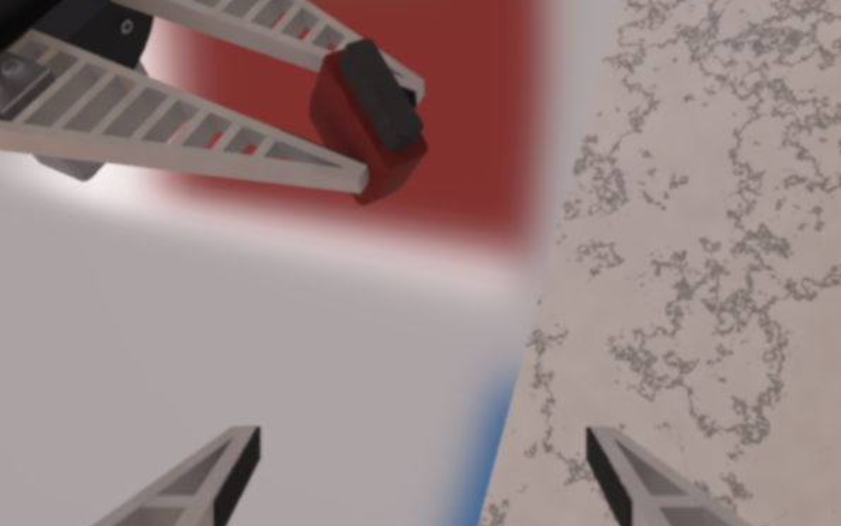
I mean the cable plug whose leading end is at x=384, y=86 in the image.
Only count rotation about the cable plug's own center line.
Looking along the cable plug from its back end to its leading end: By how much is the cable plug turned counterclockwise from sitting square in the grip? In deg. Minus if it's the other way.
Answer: 31
